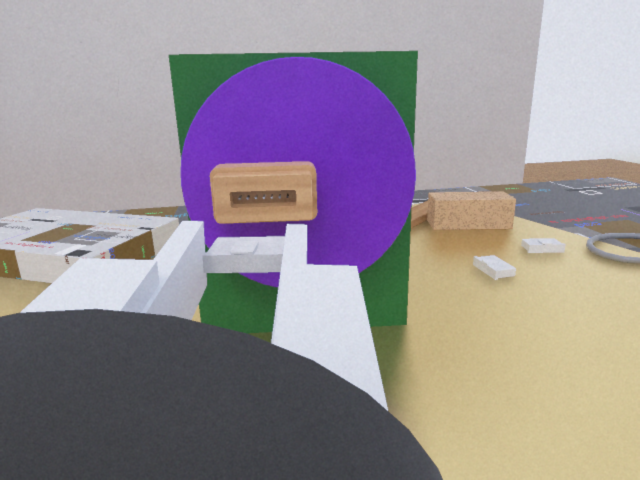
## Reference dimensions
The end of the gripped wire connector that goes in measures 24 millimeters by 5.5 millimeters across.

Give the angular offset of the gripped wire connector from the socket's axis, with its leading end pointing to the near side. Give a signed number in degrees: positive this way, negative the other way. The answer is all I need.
7
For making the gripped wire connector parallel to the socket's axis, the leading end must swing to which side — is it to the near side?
no
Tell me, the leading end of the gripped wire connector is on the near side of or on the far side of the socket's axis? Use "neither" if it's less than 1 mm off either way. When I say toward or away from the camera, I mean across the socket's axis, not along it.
far side
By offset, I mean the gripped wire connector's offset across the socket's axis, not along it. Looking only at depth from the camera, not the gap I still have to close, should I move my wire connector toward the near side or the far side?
Toward the near side.
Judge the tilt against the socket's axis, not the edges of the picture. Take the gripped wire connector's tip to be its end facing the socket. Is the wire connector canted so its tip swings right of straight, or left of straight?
Right
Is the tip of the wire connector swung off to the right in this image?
Yes.
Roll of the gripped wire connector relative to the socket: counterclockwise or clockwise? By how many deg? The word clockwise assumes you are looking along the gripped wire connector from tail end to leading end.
1 deg counterclockwise
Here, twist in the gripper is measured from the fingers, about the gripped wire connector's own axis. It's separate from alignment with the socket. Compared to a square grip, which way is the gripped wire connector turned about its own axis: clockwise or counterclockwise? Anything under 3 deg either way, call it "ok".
counterclockwise
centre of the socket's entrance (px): (263, 198)
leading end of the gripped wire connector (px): (253, 244)
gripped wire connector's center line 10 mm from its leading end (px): (246, 257)
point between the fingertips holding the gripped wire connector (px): (246, 253)
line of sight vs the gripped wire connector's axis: 27 deg
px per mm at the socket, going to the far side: 2.6
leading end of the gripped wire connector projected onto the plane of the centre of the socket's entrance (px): (258, 225)
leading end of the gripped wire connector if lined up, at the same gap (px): (258, 214)
